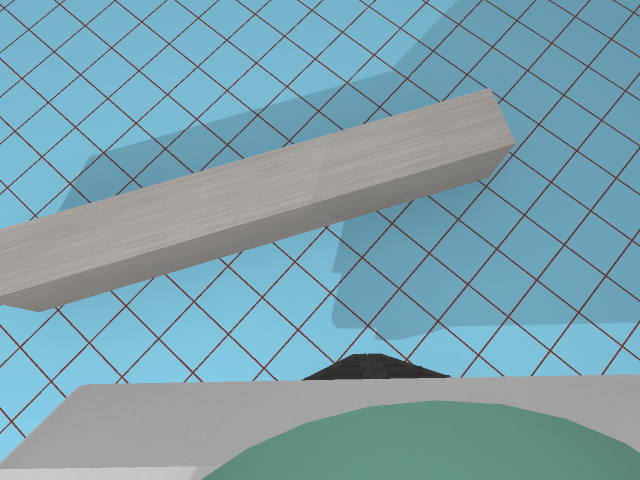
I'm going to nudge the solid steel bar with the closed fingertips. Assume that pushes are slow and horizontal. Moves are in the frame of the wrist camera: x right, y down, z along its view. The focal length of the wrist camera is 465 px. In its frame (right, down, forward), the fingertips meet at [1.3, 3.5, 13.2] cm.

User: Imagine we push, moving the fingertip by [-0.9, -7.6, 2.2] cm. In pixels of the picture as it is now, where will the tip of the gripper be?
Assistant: [333, 118]

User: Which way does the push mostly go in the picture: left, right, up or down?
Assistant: up

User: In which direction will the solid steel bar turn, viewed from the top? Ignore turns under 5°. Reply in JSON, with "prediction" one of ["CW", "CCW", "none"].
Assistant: {"prediction": "CCW"}
